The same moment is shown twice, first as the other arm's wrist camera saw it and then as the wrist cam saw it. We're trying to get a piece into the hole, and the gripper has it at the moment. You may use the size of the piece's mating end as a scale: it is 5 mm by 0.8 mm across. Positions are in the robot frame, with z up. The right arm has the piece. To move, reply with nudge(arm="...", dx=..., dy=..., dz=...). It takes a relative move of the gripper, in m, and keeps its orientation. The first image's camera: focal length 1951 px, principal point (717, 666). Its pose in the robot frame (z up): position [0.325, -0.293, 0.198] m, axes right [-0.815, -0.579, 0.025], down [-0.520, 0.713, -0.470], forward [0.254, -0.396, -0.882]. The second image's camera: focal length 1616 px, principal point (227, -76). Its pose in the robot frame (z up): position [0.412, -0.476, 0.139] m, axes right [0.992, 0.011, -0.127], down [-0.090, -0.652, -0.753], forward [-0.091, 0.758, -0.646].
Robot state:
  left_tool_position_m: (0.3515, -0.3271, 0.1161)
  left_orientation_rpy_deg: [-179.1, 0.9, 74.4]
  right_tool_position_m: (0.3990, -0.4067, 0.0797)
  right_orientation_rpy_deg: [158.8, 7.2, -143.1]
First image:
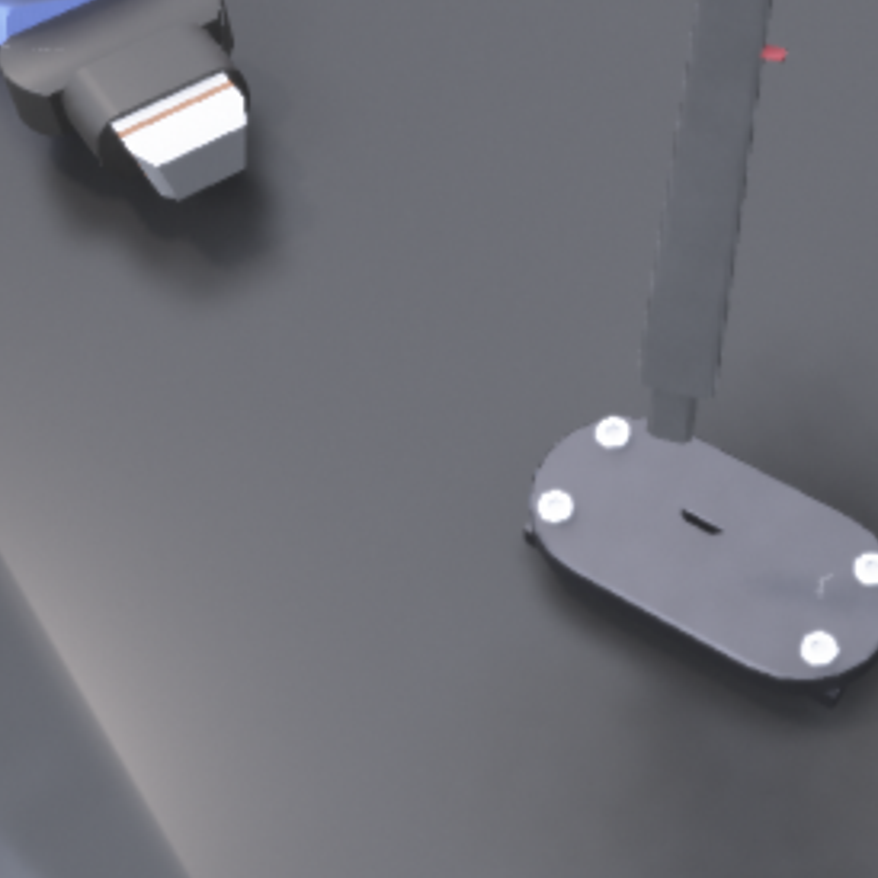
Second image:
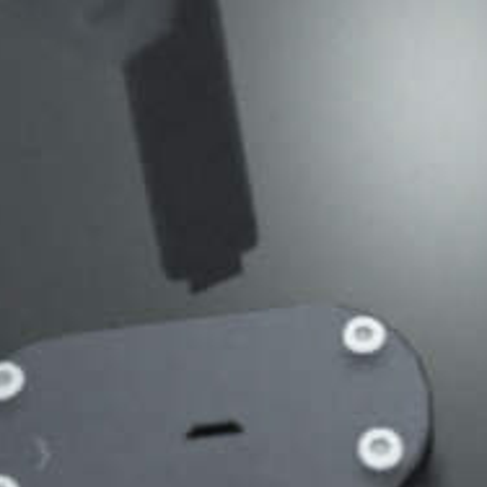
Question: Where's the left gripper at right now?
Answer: (0.3515, -0.3271, 0.1161)
